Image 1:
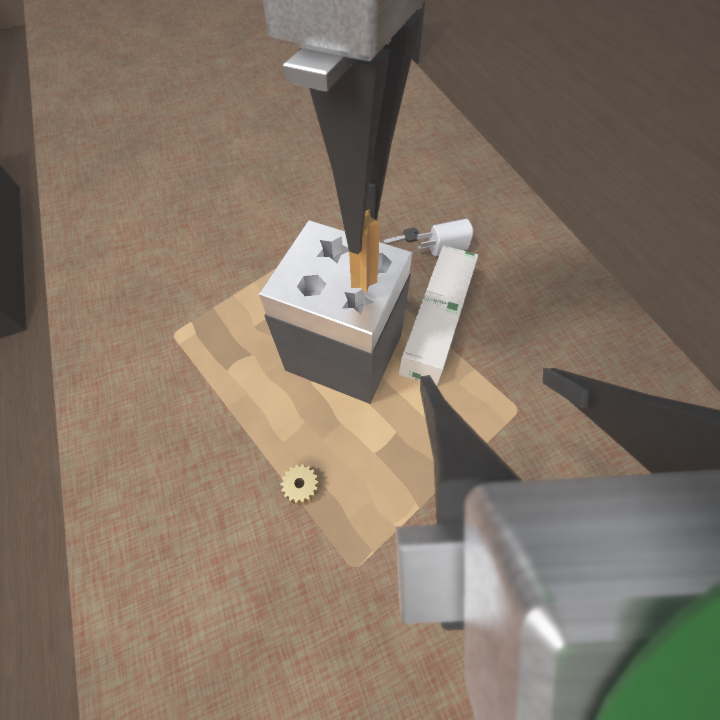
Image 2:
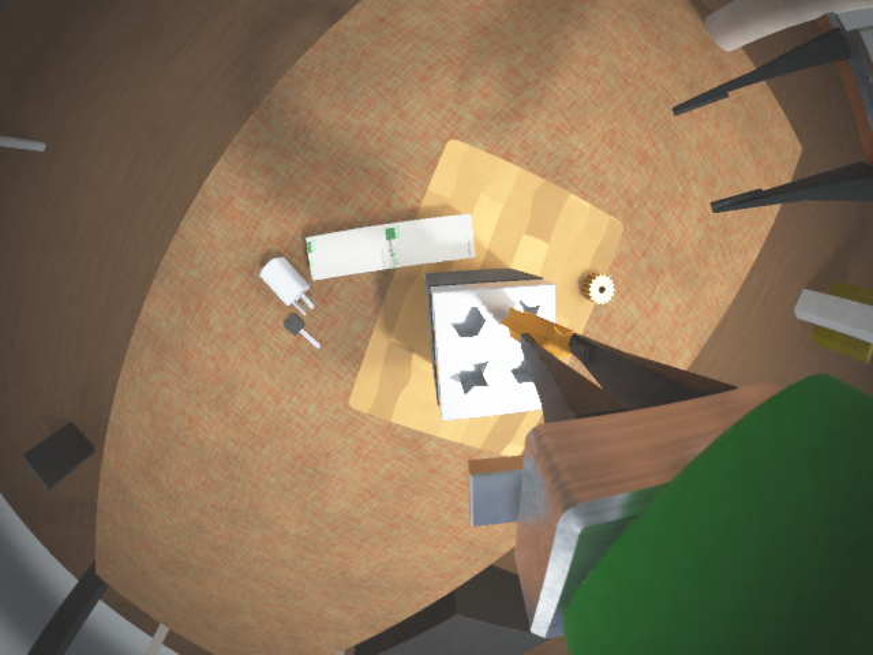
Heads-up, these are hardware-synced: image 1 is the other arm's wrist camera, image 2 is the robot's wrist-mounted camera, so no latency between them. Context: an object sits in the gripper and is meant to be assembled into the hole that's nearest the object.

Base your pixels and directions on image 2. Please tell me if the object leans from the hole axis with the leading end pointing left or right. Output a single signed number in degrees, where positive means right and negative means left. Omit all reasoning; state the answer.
-5
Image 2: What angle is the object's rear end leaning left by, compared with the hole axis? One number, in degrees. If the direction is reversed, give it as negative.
-5
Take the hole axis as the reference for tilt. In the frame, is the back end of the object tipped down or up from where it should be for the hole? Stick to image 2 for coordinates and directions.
up
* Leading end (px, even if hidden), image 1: (363, 282)
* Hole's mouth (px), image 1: (357, 300)
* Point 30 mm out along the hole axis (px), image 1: (356, 274)
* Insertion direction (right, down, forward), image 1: [0.01, 0.46, 0.89]
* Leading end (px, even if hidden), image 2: (514, 320)
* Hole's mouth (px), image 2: (526, 317)
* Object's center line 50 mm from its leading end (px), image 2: (547, 338)
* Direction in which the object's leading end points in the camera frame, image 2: [-0.14, -0.20, 0.97]
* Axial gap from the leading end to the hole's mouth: 8.9 mm
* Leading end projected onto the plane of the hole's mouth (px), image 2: (510, 317)
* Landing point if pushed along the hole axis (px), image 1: (363, 290)
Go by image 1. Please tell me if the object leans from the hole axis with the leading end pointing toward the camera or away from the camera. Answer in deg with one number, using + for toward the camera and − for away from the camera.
-5
